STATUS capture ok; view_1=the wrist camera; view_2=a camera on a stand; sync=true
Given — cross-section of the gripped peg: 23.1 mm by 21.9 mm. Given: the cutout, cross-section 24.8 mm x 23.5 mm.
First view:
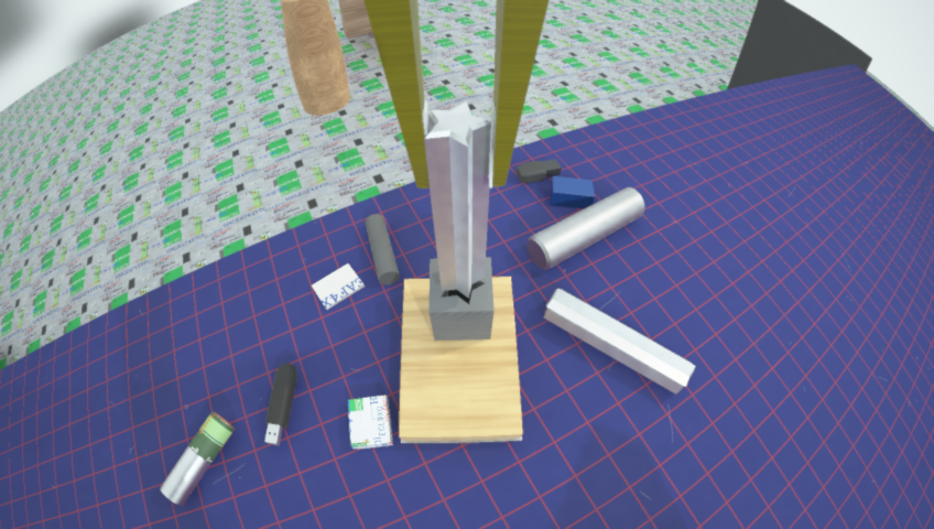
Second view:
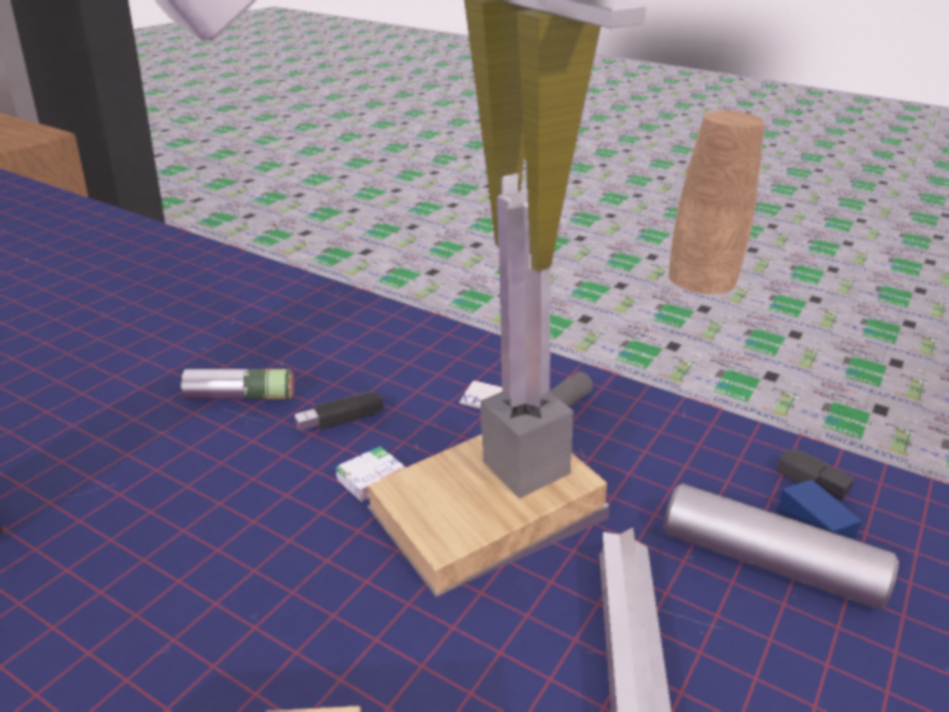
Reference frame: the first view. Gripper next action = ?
It's lined up and straight, so push it straight in.
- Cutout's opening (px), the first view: [460, 283]
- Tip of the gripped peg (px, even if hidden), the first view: [460, 279]
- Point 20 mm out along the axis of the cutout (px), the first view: [460, 264]
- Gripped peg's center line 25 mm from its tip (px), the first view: [459, 253]
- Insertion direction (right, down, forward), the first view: [0.00, 0.51, 0.86]
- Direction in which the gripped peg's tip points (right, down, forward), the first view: [0.00, 0.51, 0.86]
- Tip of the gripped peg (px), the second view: [525, 397]
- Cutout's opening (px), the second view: [525, 405]
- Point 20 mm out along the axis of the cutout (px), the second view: [525, 372]
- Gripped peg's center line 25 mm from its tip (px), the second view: [525, 354]
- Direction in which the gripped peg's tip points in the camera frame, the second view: [0.05, 0.83, 0.55]
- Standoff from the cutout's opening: 5.2 mm
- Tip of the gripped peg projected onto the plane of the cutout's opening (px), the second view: [525, 405]
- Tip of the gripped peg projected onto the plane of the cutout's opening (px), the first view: [460, 284]
